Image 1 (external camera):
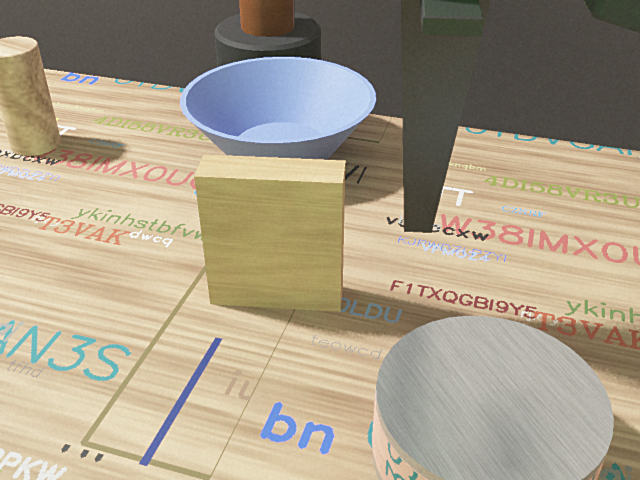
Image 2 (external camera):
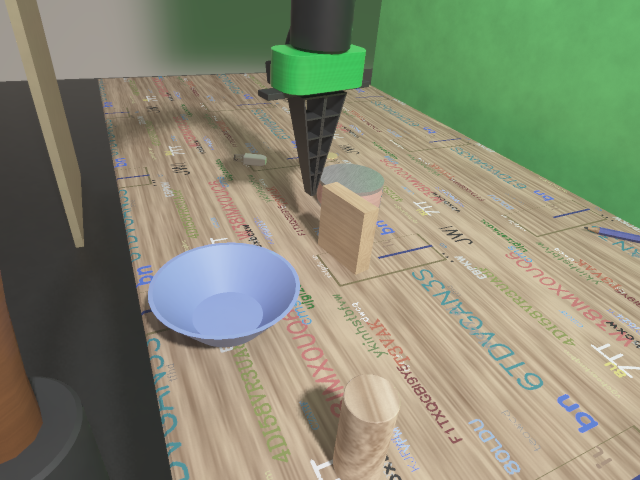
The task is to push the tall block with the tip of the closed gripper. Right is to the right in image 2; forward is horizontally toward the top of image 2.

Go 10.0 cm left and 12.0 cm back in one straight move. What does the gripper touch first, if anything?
Nothing
